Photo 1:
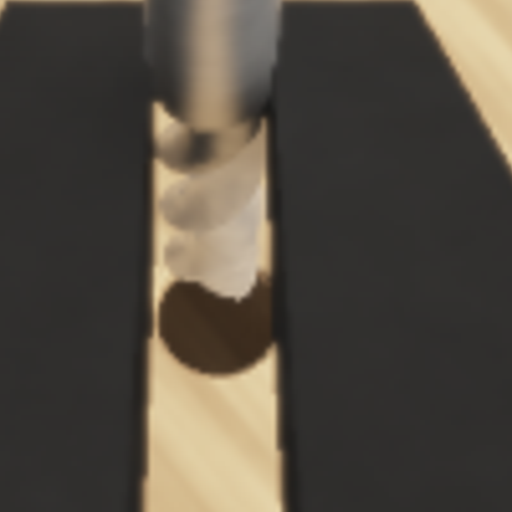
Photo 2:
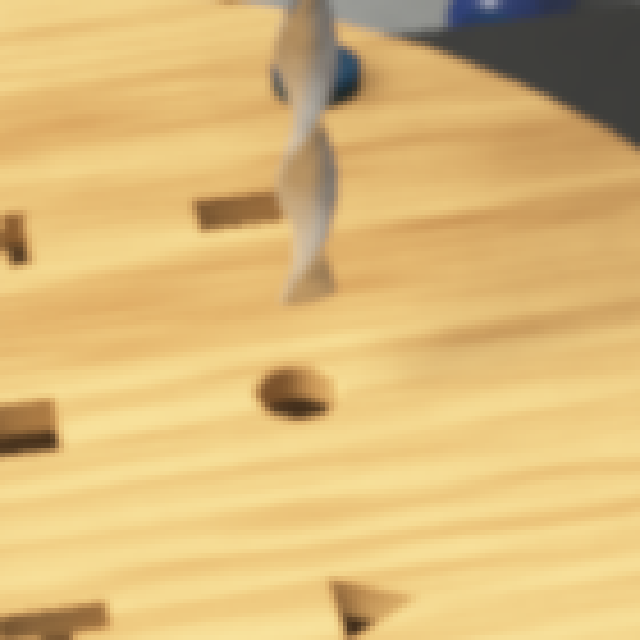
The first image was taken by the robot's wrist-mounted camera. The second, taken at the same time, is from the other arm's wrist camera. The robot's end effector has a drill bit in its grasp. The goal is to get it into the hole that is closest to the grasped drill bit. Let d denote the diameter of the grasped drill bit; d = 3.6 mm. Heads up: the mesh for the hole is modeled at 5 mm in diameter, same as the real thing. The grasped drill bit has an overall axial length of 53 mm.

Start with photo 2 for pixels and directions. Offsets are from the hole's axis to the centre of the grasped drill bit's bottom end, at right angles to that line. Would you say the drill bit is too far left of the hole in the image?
No

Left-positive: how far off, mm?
-0.6 mm
